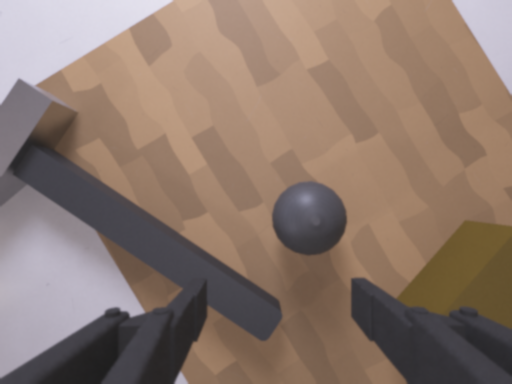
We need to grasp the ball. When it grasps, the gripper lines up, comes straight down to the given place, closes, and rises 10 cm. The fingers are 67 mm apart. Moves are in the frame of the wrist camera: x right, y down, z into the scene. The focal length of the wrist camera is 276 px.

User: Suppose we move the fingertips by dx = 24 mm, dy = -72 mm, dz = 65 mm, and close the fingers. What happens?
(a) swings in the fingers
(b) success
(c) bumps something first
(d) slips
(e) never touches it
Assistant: e

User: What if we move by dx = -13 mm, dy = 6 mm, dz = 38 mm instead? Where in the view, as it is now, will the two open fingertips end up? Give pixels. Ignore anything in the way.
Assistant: (196, 283) and (307, 283)

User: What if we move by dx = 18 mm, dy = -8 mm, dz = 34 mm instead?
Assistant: (247, 261) and (361, 261)

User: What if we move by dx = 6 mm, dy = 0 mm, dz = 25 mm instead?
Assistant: (226, 280) and (345, 279)

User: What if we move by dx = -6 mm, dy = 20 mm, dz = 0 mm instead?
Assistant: (195, 340) and (338, 340)
